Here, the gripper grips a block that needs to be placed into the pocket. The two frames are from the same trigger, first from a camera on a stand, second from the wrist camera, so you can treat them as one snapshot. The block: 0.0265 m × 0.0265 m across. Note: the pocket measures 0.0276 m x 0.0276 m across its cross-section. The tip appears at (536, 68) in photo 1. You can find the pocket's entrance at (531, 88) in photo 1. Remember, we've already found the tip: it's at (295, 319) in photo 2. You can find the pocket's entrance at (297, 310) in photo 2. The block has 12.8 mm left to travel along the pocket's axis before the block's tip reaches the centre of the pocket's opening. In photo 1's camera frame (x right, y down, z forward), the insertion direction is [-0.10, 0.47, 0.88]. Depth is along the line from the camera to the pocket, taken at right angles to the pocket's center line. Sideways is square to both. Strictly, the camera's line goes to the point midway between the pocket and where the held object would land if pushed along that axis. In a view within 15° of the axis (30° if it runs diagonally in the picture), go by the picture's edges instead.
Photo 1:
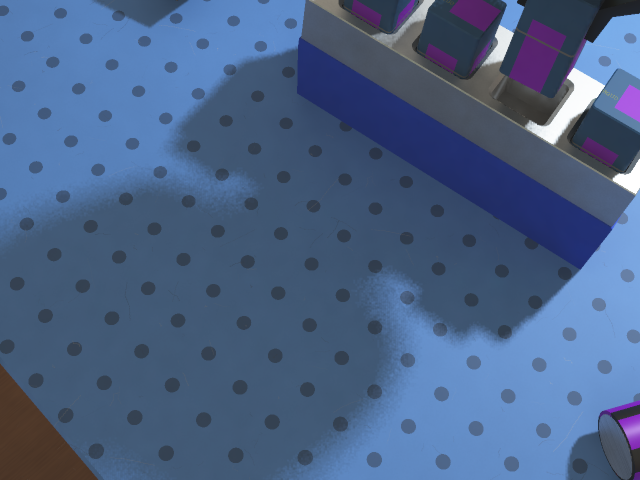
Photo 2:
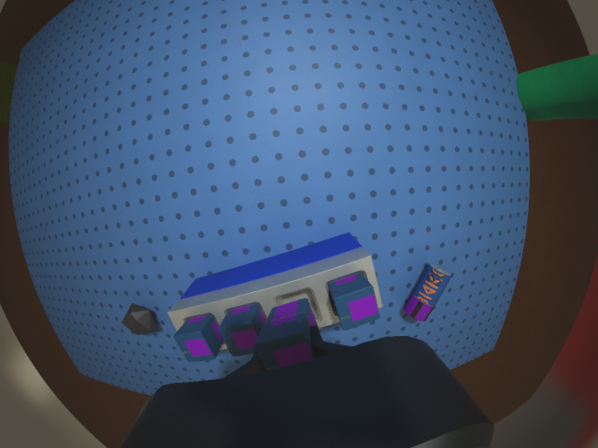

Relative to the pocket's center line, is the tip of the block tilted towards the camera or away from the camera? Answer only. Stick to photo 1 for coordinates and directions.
towards

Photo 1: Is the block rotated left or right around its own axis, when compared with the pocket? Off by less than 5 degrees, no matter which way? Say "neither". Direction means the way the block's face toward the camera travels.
neither

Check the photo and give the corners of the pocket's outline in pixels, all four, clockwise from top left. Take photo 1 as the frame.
(519, 54), (572, 85), (544, 124), (490, 92)

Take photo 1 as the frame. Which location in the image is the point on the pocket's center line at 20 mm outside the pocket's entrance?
(545, 60)

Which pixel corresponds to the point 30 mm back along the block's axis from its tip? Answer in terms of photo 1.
(559, 17)

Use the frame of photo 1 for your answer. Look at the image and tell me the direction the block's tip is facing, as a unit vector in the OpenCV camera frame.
[-0.14, 0.57, 0.81]

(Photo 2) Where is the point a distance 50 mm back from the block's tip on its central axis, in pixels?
(287, 358)

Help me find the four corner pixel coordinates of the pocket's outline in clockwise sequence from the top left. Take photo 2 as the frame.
(274, 299), (310, 289), (320, 319), (286, 329)

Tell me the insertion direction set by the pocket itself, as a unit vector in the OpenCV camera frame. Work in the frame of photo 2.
[0.00, -0.12, 0.99]

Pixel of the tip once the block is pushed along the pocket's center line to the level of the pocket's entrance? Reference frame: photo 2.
(295, 310)

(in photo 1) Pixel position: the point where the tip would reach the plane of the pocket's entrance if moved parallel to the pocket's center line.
(528, 86)
